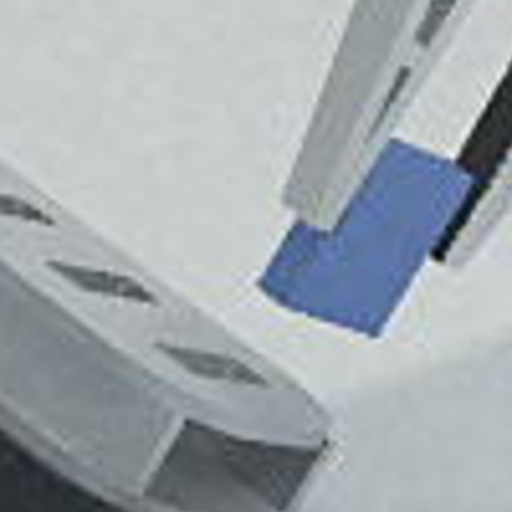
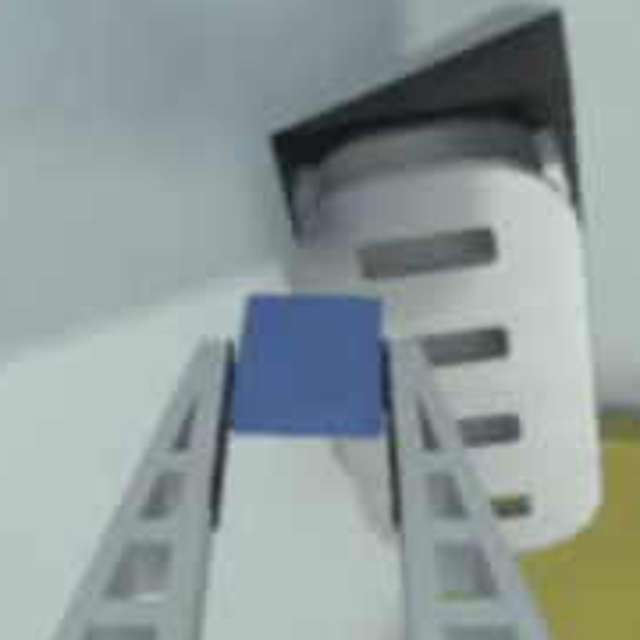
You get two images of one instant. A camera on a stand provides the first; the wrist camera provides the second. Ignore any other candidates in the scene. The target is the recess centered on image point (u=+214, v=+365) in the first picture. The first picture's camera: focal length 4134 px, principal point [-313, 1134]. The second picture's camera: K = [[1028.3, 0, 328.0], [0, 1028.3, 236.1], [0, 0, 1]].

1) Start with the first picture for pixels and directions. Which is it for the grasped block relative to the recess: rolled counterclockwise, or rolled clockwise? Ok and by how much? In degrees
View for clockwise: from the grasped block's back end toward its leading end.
Clockwise, 11.4°
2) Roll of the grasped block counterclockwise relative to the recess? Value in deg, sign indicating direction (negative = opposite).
-11.4
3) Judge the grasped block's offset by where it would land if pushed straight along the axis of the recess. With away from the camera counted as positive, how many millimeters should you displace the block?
-17 mm
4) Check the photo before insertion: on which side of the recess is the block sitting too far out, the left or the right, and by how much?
The right, 8 mm
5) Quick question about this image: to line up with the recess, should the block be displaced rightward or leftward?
It should be displaced leftward.
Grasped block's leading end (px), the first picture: [316, 312]
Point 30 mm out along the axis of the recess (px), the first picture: [329, 172]
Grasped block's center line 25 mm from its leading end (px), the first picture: [412, 154]
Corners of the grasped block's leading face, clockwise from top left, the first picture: [251, 283], [350, 316], [380, 340], [281, 308]
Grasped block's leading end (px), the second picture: [314, 310]
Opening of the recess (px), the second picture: [427, 254]
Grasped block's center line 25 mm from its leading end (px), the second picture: [306, 418]
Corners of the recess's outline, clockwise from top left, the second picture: [354, 245], [494, 225], [499, 263], [363, 282]
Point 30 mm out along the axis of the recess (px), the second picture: [436, 373]
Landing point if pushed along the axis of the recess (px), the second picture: [317, 274]
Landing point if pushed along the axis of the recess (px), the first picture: [278, 374]
